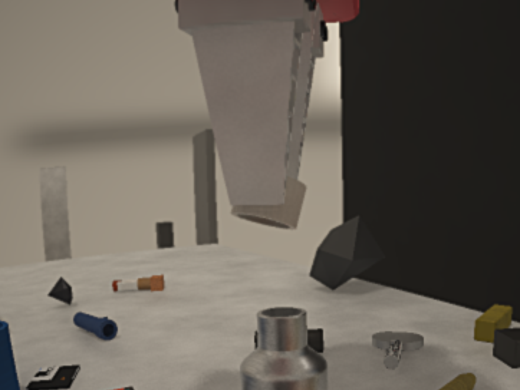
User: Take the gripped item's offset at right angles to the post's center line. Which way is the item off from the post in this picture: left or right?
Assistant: left
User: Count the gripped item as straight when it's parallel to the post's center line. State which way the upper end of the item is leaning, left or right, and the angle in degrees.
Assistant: Right, 16 degrees
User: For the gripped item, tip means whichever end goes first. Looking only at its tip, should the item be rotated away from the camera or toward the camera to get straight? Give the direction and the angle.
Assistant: Away from the camera, 10°
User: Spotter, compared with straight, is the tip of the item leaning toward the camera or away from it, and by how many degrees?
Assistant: Toward the camera, 10°
